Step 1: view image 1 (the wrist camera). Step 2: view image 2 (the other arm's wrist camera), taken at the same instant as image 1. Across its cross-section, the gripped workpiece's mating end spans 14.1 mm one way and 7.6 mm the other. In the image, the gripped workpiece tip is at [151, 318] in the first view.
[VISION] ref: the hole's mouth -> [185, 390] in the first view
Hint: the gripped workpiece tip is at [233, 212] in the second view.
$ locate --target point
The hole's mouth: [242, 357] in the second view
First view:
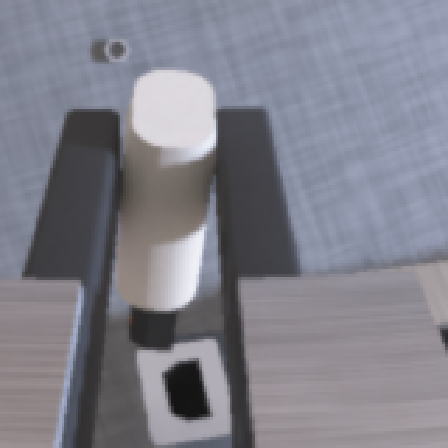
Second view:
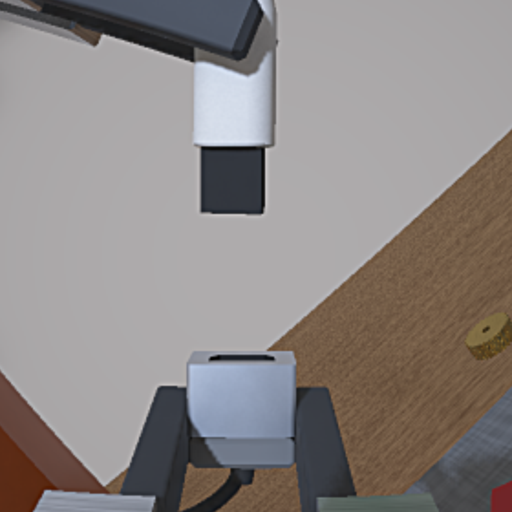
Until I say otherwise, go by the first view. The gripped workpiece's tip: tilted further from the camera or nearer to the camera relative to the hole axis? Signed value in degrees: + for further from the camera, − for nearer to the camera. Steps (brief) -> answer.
Tip at [151, 318]
50 mm back along its center line: [172, 119]
If it were straight, that would be at [131, 126]
The difference has a component of 6.0 px further from the camera
At about 4.95 px/mm, that's 6.0 / 4.95 = 1.2 mm
Its rear end leans asin(1.2 / 50) = 1° that way, so its tip points nearer to the camera
Answer: -1

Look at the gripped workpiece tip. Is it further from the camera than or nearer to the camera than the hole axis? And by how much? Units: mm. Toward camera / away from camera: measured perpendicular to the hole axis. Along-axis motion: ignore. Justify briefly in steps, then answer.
The first view: tip at [151, 318], hole at [185, 390]
The second view: tip at [233, 212], hole at [242, 357]
Let g be the gap along the axis, d the offset away from the first view's camera, and s the offset to the right in the first view
s ≈ -5.4 mm
In the first view it looks 13.5 mm out along the axis: 0.48 g + 0.87 d + 0.02 s = 13.5
In the second view it looks 33.1 mm out along the axis: 0.98 g - 0.02 d - 0.18 s = 33.1
Solving: g = 32.7 mm, d = -2.4 mm
Answer: nearer, 2.4 mm

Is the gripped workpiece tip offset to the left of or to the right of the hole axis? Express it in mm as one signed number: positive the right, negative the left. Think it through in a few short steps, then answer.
Tip at [151, 318], hole at [185, 390]
Gap along the axis ≈ 32.6 mm
Pushed straight in, it lands at [160, 403]
Its miss has a component of 26.7 px to the left
Scale that way ≈ 4.93 px/mm
Offset = 26.7 / 4.93 = 5.4 mm
Answer: -5.4

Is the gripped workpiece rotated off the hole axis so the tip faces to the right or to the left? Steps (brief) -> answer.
Tip at [151, 318]
50 mm back along its center line: [172, 119]
If it were straight, that would be at [131, 126]
The difference has a component of 41.1 px to the right
At about 7.01 px/mm, that's 41.1 / 7.01 = 5.9 mm
Its rear end leans asin(5.9 / 50) = 7° that way, so its tip points to the left
Answer: left

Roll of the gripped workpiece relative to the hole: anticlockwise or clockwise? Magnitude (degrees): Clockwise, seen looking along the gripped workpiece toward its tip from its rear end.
clockwise, 11 degrees

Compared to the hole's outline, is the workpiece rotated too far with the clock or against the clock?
with

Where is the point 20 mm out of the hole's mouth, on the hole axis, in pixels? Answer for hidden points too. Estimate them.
[182, 341]

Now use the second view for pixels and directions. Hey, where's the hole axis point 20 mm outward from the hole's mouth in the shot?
[241, 268]

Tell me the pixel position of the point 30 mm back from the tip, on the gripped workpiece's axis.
[235, 82]

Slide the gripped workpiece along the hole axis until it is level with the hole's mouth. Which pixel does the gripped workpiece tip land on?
[234, 353]
